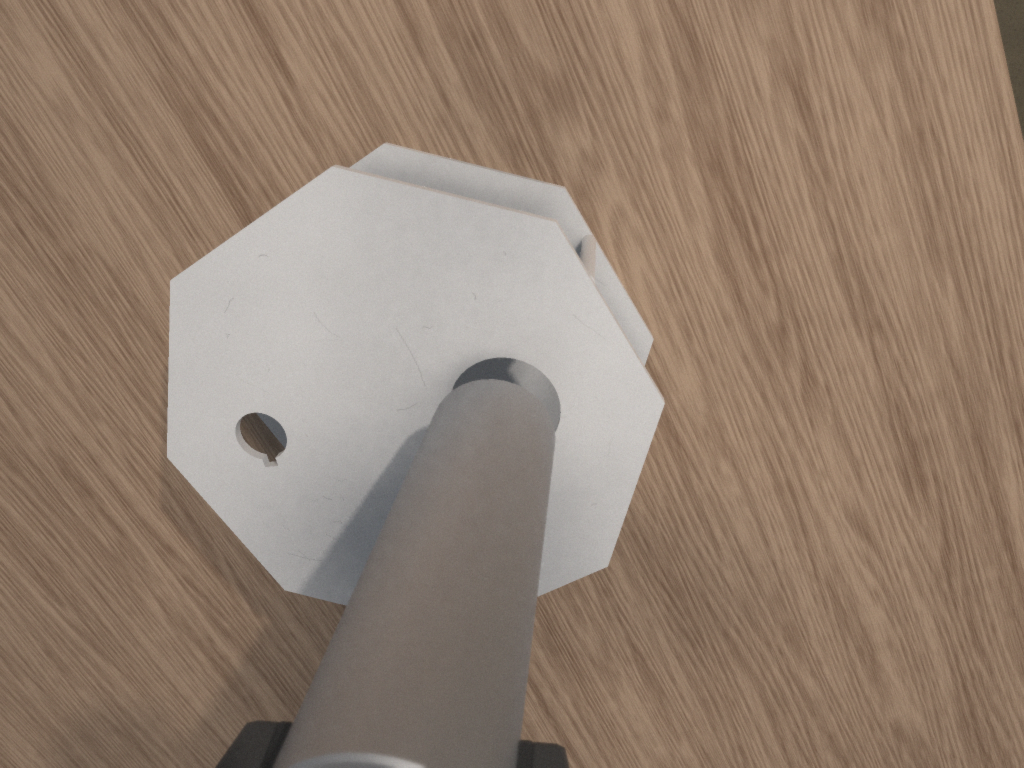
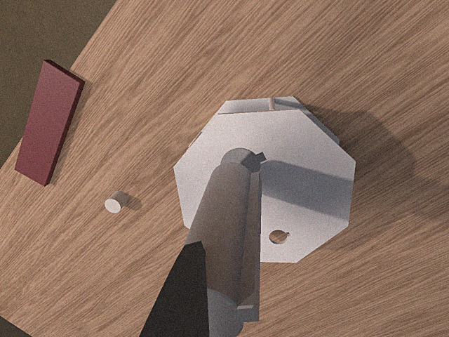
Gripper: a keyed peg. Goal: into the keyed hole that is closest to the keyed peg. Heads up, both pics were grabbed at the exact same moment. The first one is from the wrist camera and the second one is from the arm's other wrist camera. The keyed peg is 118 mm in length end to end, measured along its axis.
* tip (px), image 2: [231, 181]
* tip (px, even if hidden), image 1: [493, 435]
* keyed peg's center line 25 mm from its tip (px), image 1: [480, 482]
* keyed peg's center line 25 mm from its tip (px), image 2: [228, 198]
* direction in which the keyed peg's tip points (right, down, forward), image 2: [0.13, -0.42, 0.90]
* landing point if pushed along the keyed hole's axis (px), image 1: [504, 395]
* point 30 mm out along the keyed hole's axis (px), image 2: [237, 182]
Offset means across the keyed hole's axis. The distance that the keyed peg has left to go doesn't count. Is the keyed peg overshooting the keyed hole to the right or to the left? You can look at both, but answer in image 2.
left
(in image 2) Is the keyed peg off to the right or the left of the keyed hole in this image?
The left
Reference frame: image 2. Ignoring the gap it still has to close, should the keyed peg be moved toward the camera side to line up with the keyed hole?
Yes
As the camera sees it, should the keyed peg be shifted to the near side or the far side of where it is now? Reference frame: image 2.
the near side
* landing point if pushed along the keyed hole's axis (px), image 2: [235, 168]
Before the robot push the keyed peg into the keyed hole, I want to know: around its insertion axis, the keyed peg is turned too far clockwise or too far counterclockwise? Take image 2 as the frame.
Too far clockwise
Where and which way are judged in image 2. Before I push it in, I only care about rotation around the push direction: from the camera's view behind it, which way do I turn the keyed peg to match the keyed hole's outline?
Counterclockwise
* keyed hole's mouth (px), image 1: [504, 409]
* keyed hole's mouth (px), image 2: [240, 166]
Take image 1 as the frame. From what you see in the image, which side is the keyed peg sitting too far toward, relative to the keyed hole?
The left
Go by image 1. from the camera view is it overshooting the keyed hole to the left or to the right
to the left
